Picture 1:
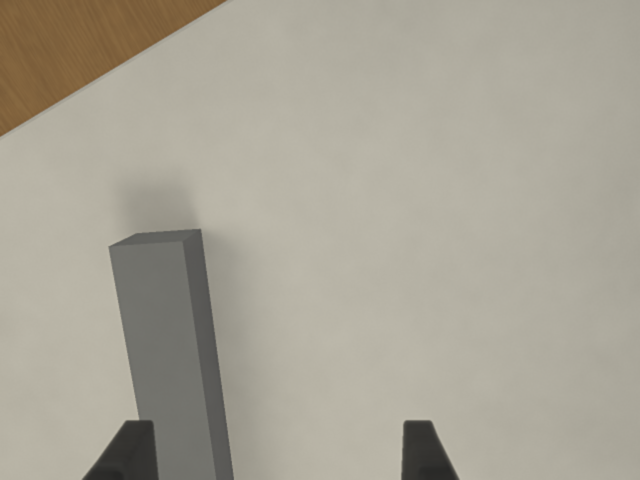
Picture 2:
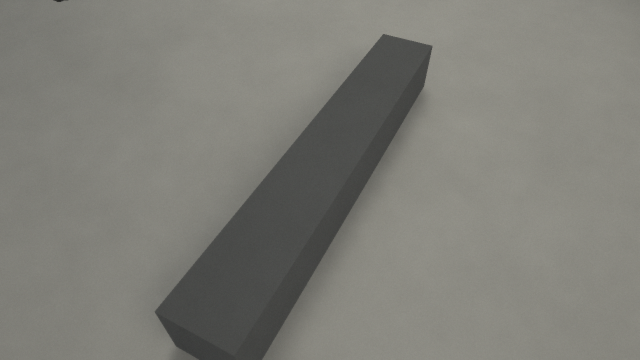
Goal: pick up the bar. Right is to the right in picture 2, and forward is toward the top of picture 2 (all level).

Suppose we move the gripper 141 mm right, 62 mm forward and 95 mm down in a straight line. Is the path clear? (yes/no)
no
